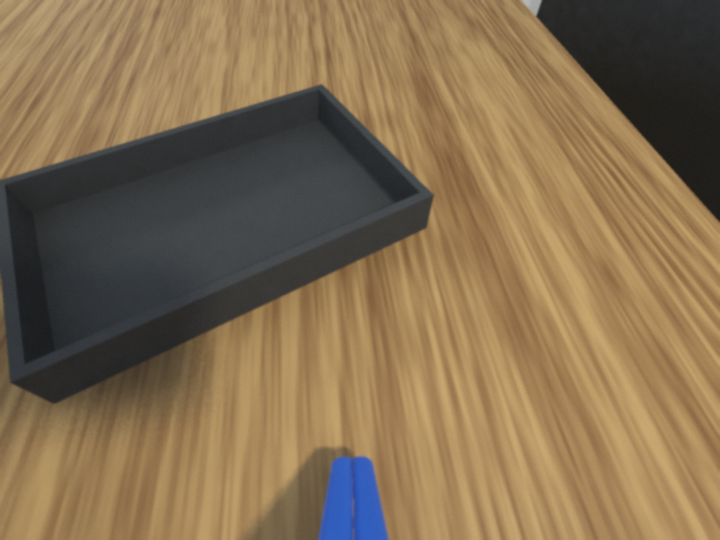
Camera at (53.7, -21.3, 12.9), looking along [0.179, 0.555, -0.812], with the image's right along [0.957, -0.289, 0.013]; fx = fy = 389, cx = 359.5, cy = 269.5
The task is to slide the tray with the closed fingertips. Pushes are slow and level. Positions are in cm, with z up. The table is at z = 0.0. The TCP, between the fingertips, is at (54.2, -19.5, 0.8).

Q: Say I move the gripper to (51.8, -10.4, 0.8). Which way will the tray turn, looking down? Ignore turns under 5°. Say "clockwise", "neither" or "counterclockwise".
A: neither
